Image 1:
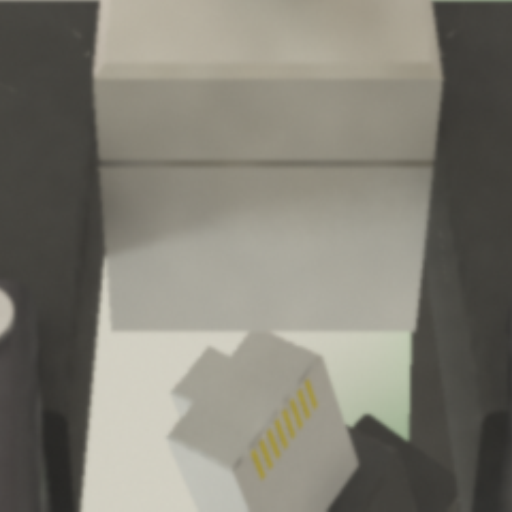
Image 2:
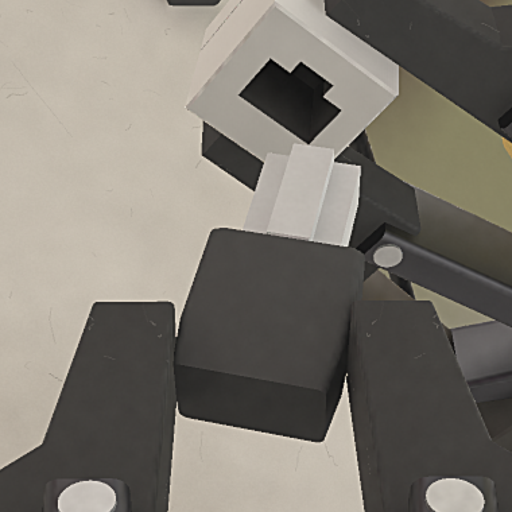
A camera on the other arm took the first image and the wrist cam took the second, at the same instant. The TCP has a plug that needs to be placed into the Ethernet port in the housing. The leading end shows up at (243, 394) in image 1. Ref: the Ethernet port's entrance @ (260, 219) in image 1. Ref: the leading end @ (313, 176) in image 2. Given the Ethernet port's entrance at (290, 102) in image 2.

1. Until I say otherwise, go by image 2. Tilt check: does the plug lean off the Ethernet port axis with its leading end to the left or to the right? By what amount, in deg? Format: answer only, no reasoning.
Right, 7.5 deg

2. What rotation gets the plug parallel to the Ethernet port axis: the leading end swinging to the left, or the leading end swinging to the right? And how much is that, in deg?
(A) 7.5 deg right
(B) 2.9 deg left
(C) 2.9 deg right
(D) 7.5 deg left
D

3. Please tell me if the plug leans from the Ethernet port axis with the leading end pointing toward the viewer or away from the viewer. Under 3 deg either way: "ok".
Toward

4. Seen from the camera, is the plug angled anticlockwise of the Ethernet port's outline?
Yes

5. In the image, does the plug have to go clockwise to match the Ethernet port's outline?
Yes.

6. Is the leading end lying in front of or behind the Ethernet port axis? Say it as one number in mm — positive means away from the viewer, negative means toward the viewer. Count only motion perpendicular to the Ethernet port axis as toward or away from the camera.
1

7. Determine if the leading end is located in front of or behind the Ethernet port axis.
Behind

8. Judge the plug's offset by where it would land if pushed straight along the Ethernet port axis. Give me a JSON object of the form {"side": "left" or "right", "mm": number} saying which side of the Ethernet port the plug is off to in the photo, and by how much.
{"side": "right", "mm": 4}

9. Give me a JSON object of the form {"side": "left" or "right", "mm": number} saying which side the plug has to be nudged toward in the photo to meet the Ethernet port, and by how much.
{"side": "left", "mm": 4}
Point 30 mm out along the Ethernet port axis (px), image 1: (256, 466)
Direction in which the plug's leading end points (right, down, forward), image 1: [-0.24, -0.75, -0.62]
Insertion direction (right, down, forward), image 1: [0.00, -0.77, -0.63]
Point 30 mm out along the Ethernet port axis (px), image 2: (271, 240)
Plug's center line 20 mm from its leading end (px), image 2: (278, 300)
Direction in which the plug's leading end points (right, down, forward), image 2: [0.23, -0.77, 0.59]
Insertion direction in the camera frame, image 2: [0.09, -0.66, 0.75]
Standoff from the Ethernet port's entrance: 15 mm
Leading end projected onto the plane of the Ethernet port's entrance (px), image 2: (319, 114)
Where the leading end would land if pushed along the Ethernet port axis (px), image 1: (244, 263)

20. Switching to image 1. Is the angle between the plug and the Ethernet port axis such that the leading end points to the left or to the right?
Left

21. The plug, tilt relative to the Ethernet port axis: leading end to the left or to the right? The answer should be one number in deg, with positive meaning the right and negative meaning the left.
-13.7
